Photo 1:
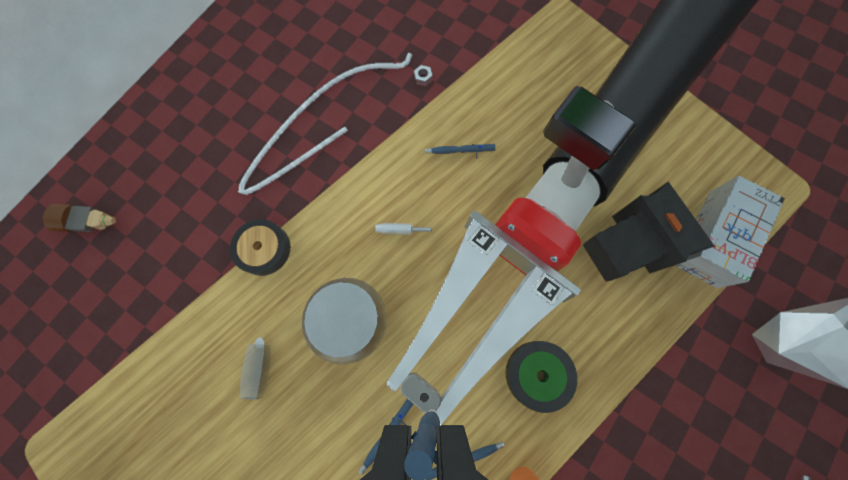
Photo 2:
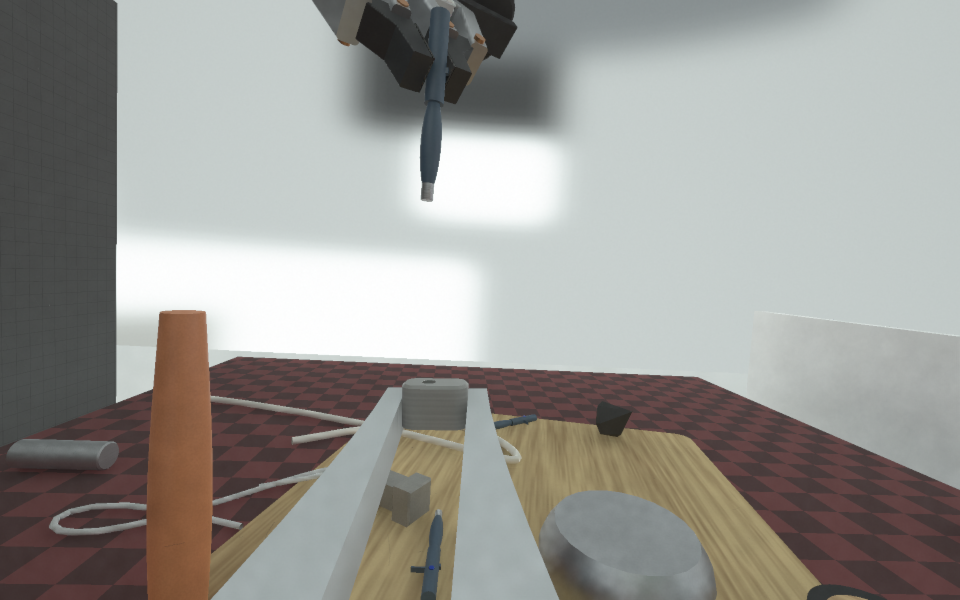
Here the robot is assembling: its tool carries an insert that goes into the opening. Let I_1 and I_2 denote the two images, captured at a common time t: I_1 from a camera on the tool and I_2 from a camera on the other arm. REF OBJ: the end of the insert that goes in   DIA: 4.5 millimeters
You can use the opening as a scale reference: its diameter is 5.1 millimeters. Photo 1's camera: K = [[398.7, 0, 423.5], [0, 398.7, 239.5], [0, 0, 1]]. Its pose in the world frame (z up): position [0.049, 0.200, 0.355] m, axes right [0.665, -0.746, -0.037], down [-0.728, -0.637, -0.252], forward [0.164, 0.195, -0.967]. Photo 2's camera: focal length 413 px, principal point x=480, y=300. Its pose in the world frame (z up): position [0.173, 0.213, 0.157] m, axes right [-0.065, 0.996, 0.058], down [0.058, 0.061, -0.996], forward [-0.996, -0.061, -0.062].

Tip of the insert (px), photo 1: x=432, y=414
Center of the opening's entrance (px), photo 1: x=424, y=397
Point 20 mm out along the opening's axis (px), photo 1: x=424, y=403
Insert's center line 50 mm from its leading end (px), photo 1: x=422, y=448
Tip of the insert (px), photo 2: x=426, y=200
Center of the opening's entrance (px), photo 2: x=429, y=381
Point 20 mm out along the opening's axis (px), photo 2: x=429, y=328
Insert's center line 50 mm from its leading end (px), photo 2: x=437, y=57
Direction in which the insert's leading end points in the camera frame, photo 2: [-0.08, 1.00, 0.03]
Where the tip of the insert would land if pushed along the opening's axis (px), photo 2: x=426, y=385
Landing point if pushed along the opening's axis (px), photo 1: x=430, y=391
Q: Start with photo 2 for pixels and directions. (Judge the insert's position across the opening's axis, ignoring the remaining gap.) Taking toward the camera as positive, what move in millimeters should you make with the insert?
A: -5 mm
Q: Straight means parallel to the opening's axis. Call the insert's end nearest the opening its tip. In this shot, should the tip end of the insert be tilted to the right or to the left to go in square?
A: It should be tilted to the right.
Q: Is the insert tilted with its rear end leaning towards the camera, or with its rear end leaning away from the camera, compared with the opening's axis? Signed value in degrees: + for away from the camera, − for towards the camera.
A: 2
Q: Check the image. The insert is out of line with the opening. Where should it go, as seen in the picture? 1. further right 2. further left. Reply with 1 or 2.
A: 1
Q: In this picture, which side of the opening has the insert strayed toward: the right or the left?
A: It has strayed toward the left.
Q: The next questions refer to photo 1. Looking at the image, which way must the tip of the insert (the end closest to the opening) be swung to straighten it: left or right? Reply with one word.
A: left
